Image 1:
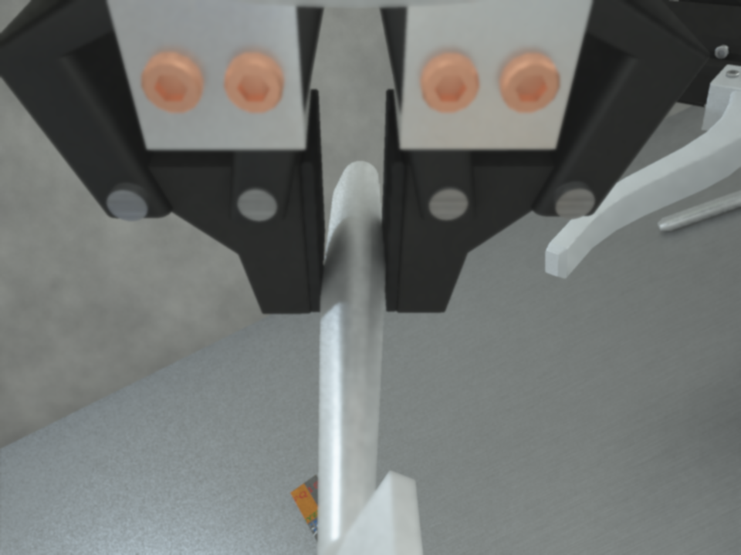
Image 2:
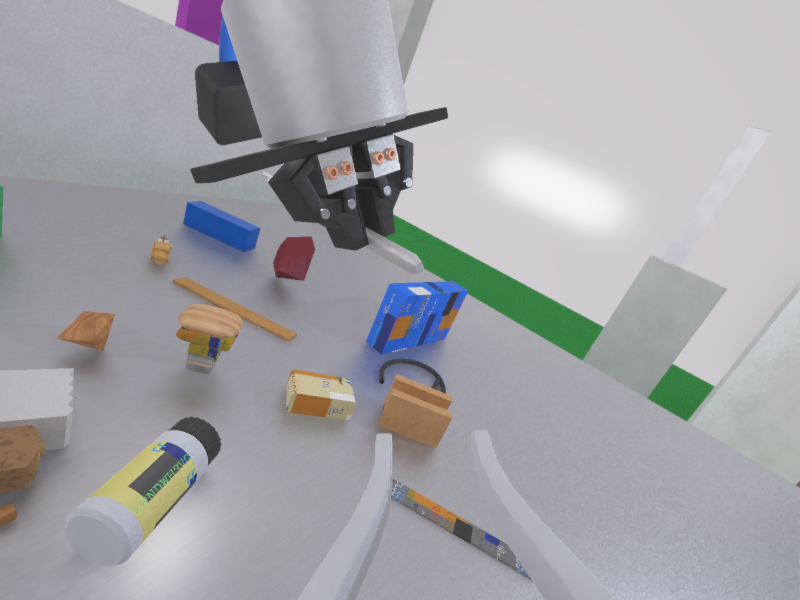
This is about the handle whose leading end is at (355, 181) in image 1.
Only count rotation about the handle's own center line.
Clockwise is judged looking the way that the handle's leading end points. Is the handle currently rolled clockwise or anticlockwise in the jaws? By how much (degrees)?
clockwise, 27°

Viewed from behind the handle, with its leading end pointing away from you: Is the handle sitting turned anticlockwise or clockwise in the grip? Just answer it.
clockwise
